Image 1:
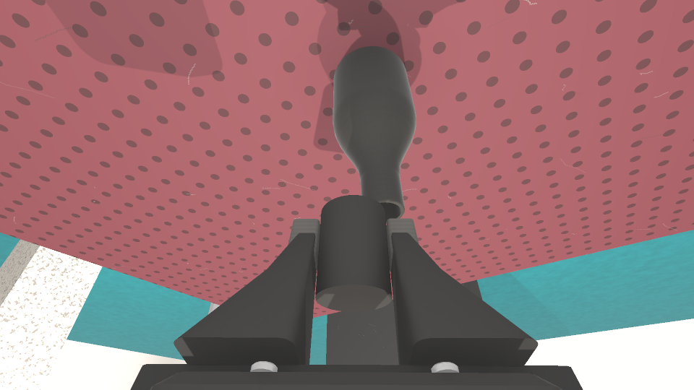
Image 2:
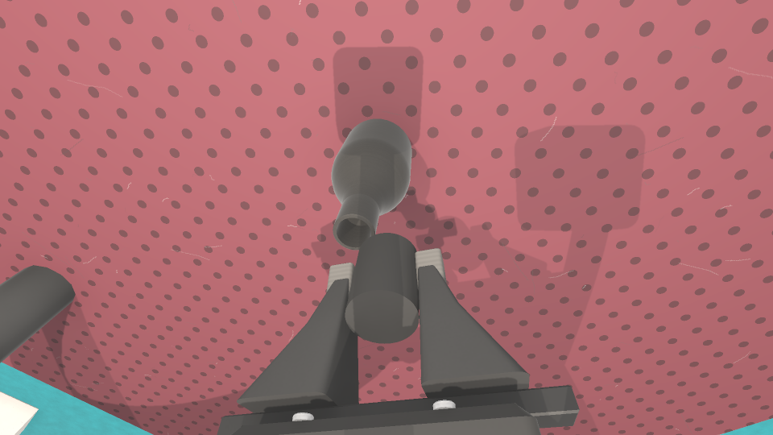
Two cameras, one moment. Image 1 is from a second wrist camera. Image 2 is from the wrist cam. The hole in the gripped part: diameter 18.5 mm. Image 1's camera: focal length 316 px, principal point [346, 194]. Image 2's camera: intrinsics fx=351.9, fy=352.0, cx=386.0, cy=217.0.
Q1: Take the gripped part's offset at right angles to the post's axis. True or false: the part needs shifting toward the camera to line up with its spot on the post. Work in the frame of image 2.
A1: True

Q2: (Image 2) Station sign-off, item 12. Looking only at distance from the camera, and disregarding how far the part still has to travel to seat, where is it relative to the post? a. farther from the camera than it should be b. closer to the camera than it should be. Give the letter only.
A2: a
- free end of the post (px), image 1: [383, 212]
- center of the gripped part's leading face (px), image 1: [353, 213]
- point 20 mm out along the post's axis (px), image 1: [388, 259]
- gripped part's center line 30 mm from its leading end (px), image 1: [353, 296]
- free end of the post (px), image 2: [353, 233]
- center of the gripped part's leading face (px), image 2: [388, 257]
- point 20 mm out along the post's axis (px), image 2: [344, 264]
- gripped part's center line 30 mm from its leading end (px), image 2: [382, 315]
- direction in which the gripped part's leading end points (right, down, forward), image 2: [0.06, -0.50, 0.86]
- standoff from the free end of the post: 6.6 mm
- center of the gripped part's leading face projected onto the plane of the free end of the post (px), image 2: [389, 247]
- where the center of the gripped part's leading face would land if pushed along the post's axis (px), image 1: [352, 199]

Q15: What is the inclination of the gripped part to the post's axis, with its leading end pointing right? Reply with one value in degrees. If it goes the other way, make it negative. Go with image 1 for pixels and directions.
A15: 1
